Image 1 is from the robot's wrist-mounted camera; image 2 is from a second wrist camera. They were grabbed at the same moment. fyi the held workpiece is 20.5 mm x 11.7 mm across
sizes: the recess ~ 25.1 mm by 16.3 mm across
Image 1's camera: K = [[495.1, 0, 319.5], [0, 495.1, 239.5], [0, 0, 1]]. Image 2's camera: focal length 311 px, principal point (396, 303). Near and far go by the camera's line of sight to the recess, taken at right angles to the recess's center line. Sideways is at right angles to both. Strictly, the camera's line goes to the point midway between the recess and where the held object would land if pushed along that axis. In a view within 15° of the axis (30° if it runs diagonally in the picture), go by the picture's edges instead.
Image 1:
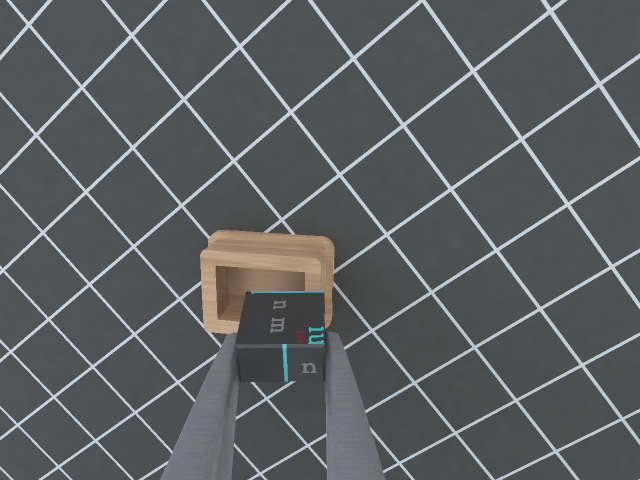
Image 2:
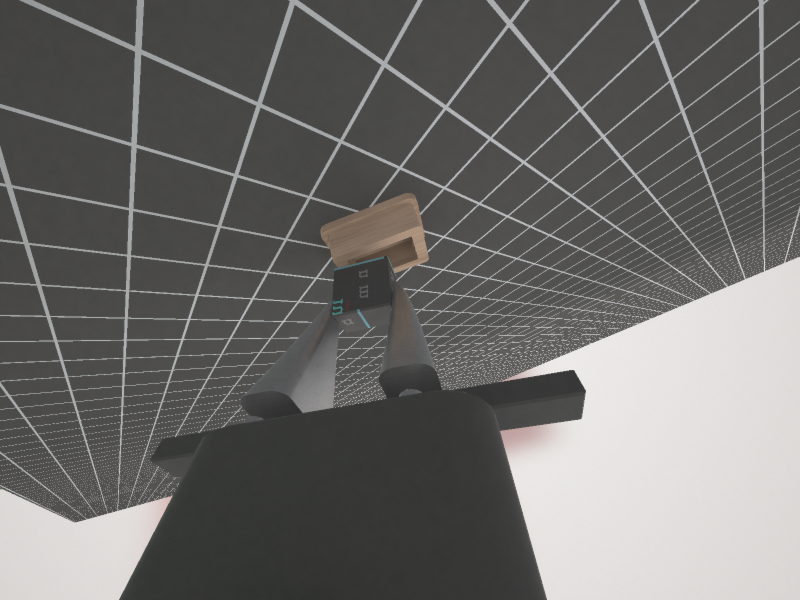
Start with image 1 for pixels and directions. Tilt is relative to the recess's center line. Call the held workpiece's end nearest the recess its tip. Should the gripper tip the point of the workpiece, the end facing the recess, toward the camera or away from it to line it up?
Away from it
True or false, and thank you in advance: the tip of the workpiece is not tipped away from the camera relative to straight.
True
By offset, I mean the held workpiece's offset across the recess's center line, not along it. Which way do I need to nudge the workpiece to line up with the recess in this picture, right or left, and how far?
Left, 7.6 mm
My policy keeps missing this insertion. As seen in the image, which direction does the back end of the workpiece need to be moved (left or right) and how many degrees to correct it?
Left, 14 degrees
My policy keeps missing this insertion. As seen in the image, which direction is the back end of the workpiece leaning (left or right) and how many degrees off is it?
Right, 14 degrees
